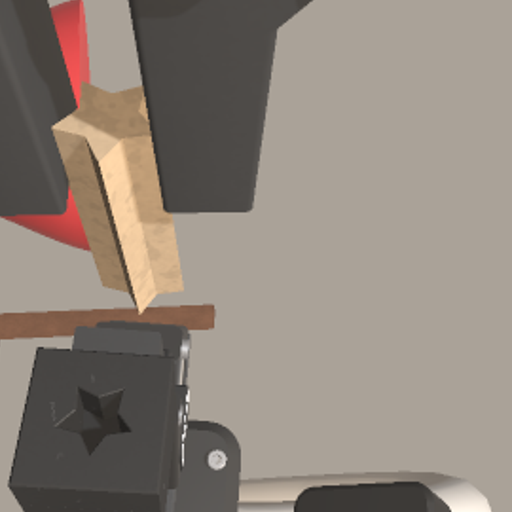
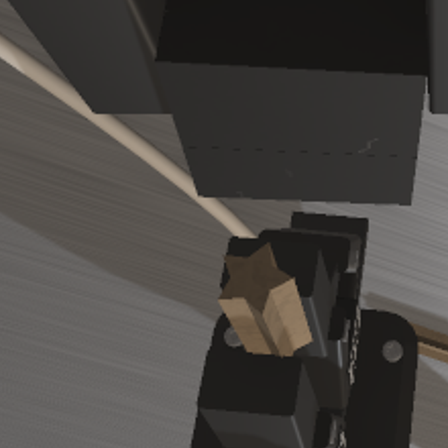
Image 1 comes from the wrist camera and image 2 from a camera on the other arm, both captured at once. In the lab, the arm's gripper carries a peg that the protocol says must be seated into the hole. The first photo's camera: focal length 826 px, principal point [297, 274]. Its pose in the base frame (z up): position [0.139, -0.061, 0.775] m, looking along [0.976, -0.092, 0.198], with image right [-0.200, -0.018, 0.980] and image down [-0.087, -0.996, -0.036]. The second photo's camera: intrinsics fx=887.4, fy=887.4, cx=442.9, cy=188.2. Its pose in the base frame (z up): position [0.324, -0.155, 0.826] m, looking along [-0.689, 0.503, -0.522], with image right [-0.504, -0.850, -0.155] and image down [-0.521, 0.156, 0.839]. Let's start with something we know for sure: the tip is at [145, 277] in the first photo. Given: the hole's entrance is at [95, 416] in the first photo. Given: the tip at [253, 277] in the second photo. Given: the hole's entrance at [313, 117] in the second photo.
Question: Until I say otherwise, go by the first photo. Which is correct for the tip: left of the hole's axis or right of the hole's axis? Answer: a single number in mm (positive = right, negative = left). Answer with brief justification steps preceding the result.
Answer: Tip at [145, 277], hole at [95, 416]
Gap along the axis ≈ 28.6 mm
Pushed straight in, it lands at [153, 369]
Its miss has a component of 64.6 px right
Scale that way ≈ 6.56 px/mm
Offset = 64.6 / 6.56 = 9.8 mm
So: 9.8
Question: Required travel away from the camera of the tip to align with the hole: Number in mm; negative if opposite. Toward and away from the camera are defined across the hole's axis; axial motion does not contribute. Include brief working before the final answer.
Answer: The first photo: tip at [145, 277], hole at [95, 416]
The second photo: tip at [253, 277], hole at [313, 117]
Let g be the gap along the axis, d the offset away from the first photo's camera, and s the offset to the right in the first photo
s ≈ 9.8 mm
In the first photo it looks 15.6 mm out along the axis: 0.38 g + 0.92 d - 0.09 s = 15.6
In the second photo it looks 21.2 mm out along the axis: 0.55 g - 0.33 d + 0.77 s = 21.2
Solving: g = 28.5 mm, d = 6.1 mm
So: -6.1
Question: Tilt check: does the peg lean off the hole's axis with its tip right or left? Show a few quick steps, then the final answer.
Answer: Tip at [145, 277]
30 mm back along its center line: [110, 129]
If it were straight, that would be at [132, 122]
The difference has a component of 22.7 px left
At about 10.27 px/mm, that's 22.7 / 10.27 = 2.2 mm
Its tail end leans asin(2.2 / 30) = 4° that way, so its tip points right
So: right
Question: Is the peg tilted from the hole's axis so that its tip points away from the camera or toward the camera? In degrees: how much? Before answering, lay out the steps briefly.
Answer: Tip at [145, 277]
30 mm back along its center line: [110, 129]
If it were straight, that would be at [132, 122]
The difference has a component of 3.8 px toward the camera
At about 7.78 px/mm, that's 3.8 / 7.78 = 0.5 mm
Its tail end leans asin(0.5 / 30) = 1° that way, so its tip points away from the camera
So: 1 degree away
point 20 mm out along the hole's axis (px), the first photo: [81, 361]
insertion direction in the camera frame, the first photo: [-0.11, 0.52, 0.85]
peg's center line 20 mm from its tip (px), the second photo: [271, 320]
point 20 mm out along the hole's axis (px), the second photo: [319, 200]
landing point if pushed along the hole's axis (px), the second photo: [226, 173]
